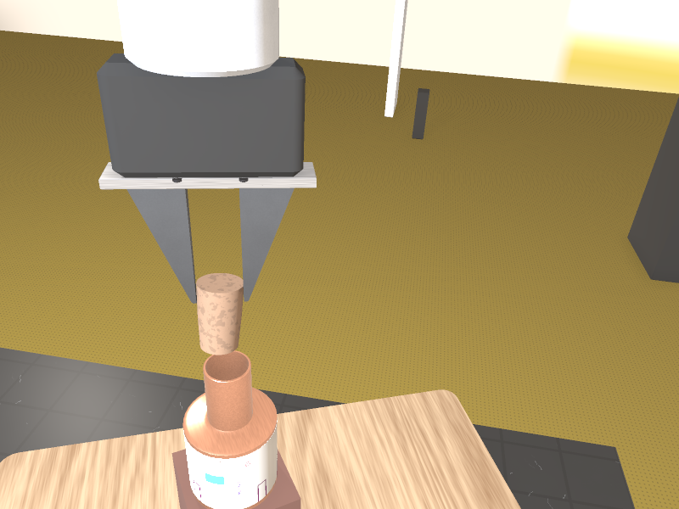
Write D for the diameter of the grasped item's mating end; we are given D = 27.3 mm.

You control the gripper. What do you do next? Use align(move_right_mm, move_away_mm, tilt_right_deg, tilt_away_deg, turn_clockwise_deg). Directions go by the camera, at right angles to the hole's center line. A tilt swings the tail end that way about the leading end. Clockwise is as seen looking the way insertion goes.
align(4.0, -2.1, -4, -8, 0)
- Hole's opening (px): (227, 365)
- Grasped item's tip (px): (219, 344)
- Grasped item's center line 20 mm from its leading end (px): (219, 317)
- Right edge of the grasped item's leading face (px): (238, 344)
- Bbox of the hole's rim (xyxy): [205, 351, 248, 380]
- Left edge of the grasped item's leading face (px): (200, 345)
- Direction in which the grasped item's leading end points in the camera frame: [-0.09, 0.92, 0.37]
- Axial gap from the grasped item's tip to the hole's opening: 16.3 mm
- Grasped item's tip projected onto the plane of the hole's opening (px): (220, 363)
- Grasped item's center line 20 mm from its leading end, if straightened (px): (217, 320)
